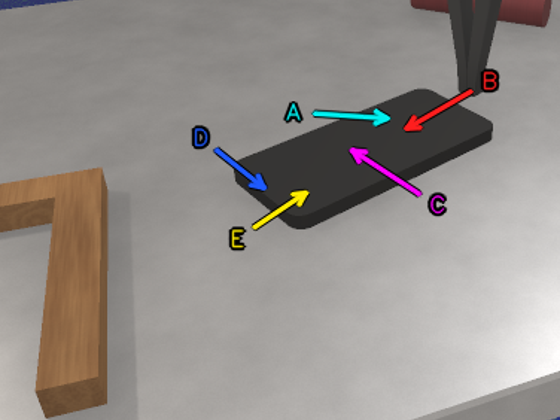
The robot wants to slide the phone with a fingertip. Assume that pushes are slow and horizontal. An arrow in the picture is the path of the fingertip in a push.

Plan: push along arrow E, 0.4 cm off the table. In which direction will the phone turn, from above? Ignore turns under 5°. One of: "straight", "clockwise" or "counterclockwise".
straight
